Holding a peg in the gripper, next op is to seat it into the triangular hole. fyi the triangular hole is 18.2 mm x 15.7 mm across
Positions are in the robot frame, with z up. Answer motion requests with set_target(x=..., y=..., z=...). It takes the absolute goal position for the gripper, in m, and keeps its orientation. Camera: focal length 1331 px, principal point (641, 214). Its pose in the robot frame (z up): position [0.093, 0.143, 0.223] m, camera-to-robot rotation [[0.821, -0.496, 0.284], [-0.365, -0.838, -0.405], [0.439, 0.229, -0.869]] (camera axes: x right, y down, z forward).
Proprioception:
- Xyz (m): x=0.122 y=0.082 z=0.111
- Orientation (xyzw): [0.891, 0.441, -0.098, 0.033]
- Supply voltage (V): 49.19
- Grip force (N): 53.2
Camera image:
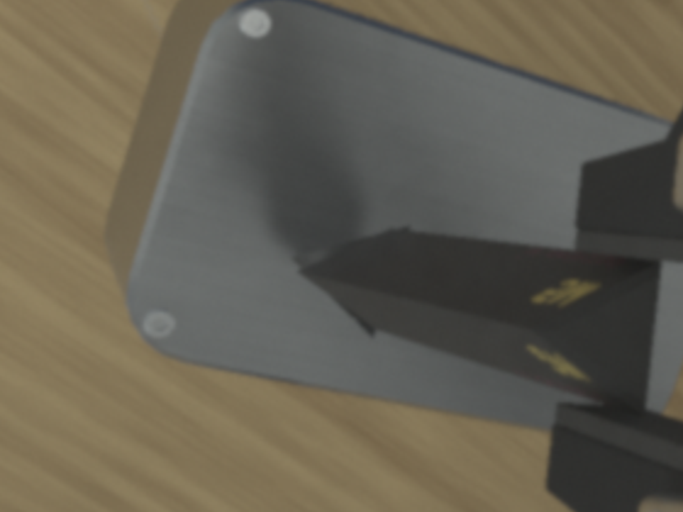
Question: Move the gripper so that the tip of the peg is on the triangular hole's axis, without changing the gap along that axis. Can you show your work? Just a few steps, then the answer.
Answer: Now at x=0.122 y=0.082 z=0.111
Move by x=0.001 y=-0.003 z=0.000
x: 0.122 + 0.001 = 0.123
y: 0.082 - 0.003 = 0.079
z: 0.111 + 0.000 = 0.111
So: set_target(x=0.123, y=0.079, z=0.111)
